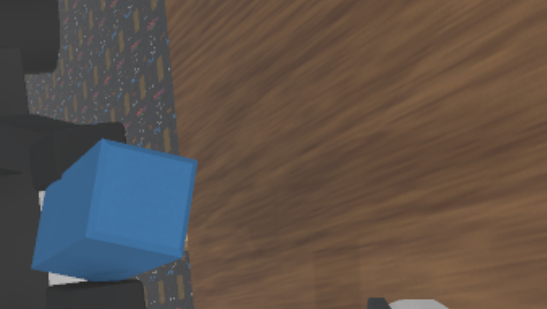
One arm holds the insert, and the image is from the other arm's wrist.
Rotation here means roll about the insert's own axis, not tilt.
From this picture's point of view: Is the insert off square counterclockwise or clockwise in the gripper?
clockwise
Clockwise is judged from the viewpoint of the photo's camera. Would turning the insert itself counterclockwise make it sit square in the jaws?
yes
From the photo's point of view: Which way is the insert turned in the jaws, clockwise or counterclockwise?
clockwise
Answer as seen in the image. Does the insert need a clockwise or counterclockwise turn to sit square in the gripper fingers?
counterclockwise
